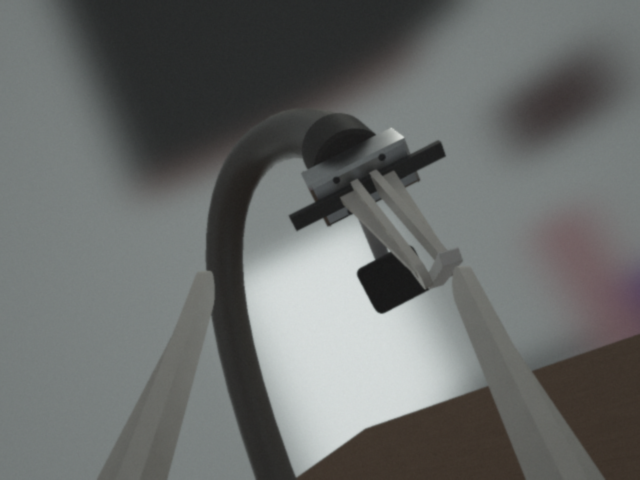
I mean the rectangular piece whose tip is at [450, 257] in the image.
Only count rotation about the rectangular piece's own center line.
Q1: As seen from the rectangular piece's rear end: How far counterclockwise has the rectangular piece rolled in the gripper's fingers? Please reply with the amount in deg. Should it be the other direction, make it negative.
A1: 10.1
